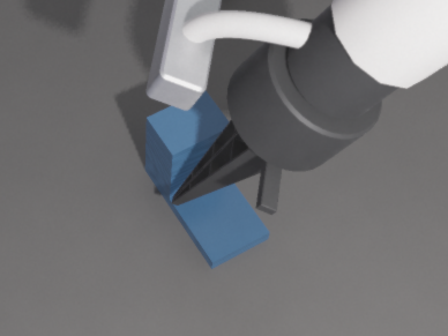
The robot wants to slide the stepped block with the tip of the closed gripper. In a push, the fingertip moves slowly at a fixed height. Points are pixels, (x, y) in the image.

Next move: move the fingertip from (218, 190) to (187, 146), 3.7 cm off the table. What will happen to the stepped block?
It slides along with almost no turn.

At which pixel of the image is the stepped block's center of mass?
(193, 162)

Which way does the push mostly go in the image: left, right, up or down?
up
